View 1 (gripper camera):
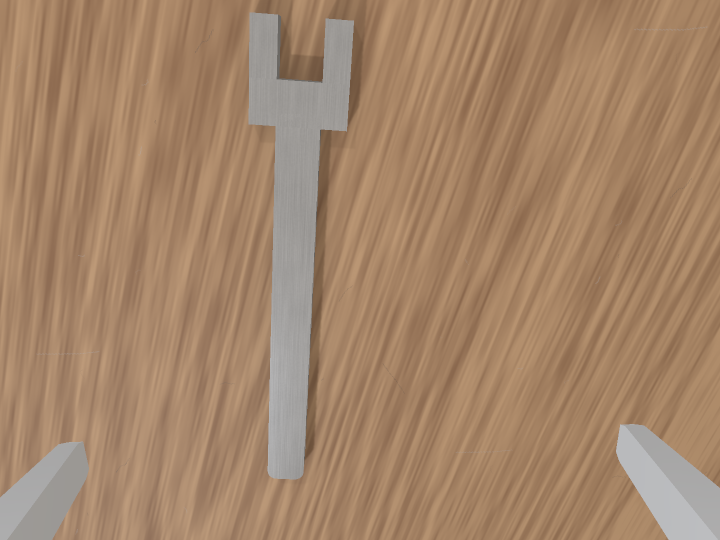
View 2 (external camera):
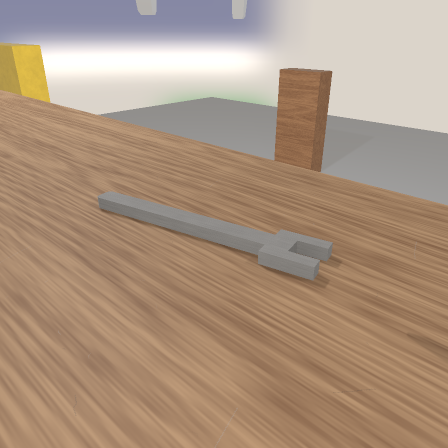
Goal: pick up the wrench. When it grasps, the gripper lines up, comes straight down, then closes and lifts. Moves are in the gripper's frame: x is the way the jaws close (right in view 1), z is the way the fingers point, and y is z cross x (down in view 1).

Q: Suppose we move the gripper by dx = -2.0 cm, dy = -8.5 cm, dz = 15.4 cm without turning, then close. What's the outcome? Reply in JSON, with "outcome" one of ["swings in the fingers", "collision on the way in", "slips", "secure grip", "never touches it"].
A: {"outcome": "swings in the fingers"}

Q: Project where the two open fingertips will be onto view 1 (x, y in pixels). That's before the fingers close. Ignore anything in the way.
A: (158, 21) and (425, 16)

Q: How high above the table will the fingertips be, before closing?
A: 0.4 cm
